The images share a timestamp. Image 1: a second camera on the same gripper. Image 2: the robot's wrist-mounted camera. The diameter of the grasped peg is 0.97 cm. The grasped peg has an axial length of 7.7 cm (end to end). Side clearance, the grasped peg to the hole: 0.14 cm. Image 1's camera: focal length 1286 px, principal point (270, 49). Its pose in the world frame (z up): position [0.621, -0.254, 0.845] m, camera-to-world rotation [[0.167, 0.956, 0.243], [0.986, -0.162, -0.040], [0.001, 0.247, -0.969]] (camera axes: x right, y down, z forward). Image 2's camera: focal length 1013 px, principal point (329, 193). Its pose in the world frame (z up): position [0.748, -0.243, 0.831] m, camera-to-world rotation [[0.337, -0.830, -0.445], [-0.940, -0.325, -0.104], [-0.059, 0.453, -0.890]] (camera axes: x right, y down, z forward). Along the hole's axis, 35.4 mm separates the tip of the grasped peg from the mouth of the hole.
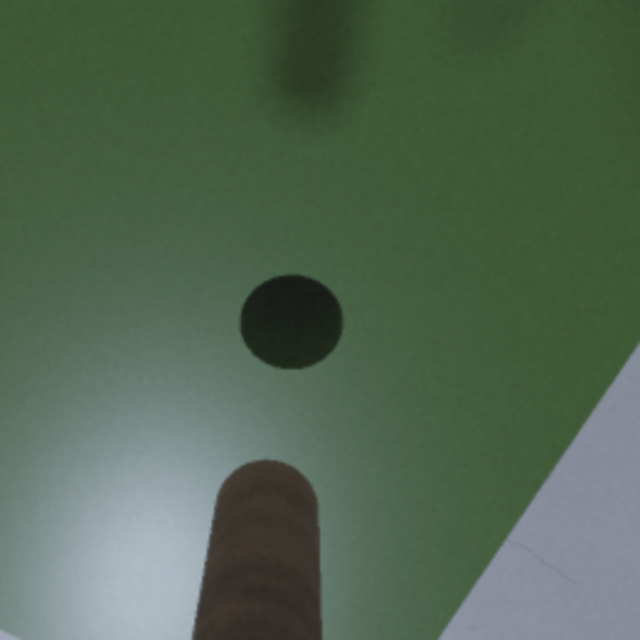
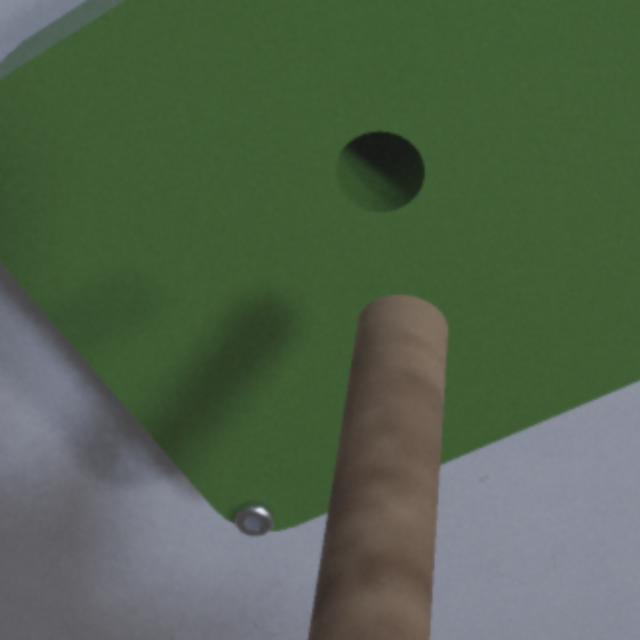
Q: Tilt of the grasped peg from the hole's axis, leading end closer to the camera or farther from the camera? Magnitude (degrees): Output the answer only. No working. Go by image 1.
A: Farther, 12°
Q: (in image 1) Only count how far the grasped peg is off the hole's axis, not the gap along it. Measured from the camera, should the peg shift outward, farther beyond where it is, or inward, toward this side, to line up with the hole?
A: Inward
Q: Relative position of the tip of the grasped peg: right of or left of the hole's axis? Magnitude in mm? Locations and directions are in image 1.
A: Left, 2.9 mm
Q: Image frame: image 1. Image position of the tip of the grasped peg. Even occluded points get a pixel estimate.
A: (267, 504)
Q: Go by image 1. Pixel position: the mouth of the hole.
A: (291, 322)
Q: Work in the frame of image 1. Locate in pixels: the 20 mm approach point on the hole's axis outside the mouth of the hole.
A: (294, 408)
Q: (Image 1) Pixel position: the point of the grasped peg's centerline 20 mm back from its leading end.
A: (259, 606)
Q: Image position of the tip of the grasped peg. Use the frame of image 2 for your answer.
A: (403, 318)
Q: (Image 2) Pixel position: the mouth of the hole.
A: (379, 172)
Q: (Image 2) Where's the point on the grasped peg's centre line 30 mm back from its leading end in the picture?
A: (376, 568)
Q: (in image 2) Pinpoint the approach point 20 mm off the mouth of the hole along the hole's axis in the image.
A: (377, 244)
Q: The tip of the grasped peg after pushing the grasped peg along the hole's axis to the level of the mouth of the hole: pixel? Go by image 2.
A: (401, 175)
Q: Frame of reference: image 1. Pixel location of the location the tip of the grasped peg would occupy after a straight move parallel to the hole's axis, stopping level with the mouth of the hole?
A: (267, 331)
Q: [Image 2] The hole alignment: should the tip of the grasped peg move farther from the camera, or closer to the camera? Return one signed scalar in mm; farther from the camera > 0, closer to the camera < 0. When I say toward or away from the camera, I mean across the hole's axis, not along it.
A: -0.4
